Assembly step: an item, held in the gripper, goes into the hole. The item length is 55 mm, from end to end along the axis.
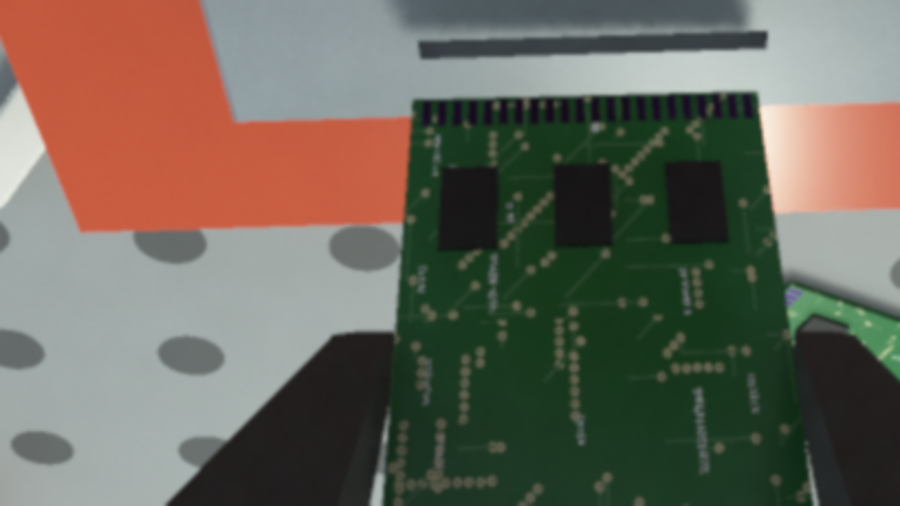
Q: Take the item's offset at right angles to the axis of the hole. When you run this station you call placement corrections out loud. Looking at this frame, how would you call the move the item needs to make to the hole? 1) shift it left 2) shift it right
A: 2

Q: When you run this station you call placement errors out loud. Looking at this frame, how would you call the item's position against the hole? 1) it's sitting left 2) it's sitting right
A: 1

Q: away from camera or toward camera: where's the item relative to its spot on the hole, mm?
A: away from camera, 3.4 mm

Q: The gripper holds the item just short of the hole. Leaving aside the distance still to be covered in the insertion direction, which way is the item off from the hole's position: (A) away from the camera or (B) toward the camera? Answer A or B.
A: A

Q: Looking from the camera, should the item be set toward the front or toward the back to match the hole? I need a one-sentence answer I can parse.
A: It should be set toward the front.

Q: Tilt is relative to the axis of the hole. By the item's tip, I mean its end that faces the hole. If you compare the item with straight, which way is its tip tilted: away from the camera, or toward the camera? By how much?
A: Toward the camera, 19 degrees

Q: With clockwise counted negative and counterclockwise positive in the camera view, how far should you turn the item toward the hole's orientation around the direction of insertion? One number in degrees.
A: +2°

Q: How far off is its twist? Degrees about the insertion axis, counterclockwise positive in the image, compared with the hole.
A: -2

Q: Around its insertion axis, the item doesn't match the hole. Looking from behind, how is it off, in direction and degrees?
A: Clockwise by 2°
